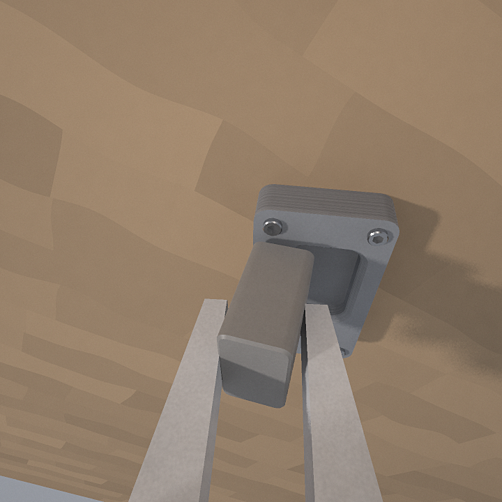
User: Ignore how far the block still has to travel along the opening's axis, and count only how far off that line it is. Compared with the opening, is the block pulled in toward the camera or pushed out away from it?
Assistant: Pulled in

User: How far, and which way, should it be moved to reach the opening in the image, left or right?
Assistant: 12 mm right

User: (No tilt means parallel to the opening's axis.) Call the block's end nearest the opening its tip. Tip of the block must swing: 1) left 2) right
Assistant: 1

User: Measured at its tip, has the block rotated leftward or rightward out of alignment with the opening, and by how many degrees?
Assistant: Rightward, 8°
